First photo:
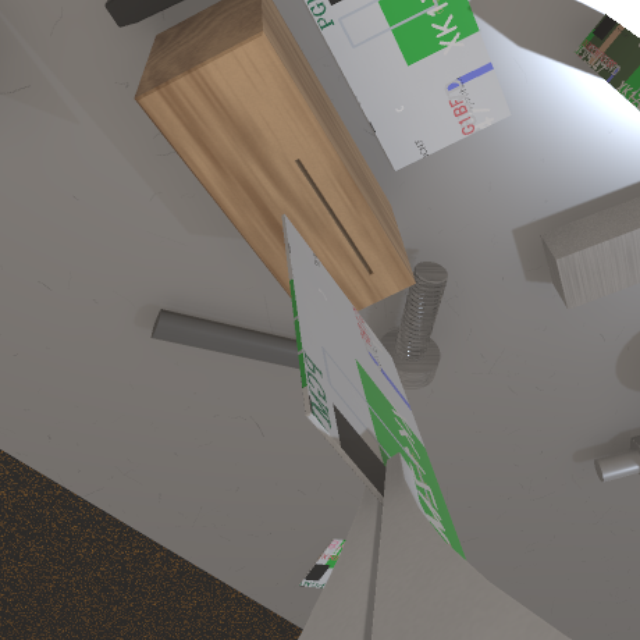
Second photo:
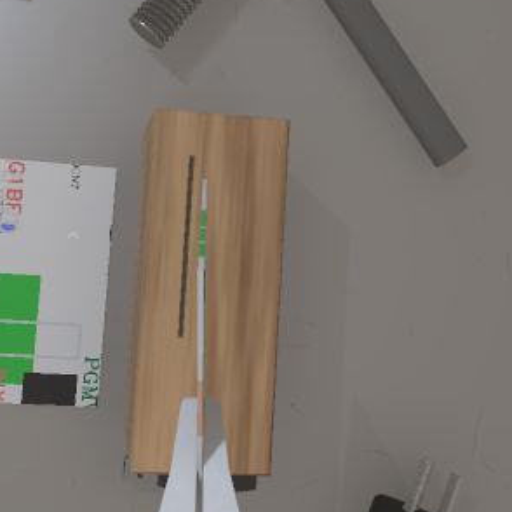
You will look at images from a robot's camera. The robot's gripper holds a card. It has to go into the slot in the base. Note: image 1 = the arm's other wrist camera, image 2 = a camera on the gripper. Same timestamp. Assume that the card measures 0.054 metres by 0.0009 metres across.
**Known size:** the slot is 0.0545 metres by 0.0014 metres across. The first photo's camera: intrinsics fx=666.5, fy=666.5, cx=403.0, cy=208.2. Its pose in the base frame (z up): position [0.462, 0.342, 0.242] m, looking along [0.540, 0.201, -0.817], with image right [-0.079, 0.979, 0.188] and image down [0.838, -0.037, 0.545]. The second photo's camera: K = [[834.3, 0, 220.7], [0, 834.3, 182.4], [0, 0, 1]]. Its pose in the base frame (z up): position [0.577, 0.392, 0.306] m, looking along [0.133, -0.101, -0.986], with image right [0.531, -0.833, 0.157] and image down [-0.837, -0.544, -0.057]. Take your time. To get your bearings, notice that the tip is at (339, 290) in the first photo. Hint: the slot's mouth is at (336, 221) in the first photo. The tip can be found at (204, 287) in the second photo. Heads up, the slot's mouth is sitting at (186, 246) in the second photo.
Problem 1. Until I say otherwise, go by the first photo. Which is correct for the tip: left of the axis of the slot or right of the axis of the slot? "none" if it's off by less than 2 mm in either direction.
left
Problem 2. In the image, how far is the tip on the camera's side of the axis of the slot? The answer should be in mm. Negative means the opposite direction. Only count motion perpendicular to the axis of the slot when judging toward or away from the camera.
9.0
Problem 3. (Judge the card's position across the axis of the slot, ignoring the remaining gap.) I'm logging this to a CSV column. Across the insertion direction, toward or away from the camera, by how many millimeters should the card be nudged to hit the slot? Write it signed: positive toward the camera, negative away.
-9.0
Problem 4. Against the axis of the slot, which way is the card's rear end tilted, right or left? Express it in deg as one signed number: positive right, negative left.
3
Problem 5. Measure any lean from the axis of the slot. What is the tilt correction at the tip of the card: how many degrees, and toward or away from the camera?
14° toward the camera
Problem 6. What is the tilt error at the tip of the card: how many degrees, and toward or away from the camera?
14° away from the camera
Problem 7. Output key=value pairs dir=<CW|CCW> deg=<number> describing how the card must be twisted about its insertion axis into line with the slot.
dir=CW deg=4
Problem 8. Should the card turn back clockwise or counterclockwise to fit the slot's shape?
clockwise
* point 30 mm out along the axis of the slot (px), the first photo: (347, 276)
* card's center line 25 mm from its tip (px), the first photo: (352, 335)
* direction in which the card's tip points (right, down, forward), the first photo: [-0.21, -0.32, 0.93]
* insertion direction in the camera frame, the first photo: [-0.19, -0.54, 0.82]
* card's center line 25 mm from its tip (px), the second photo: (203, 319)
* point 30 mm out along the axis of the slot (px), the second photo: (199, 248)
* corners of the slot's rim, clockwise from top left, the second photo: (189, 159), (194, 159), (183, 334), (178, 334)
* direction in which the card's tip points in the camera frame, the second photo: [-0.01, -0.15, 0.99]
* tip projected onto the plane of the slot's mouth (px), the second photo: (183, 277)
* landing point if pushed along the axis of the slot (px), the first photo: (324, 200)
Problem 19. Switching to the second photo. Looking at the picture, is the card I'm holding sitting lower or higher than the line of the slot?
lower
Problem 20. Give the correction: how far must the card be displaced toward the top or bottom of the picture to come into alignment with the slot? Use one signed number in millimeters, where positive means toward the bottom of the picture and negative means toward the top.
-9.3 mm
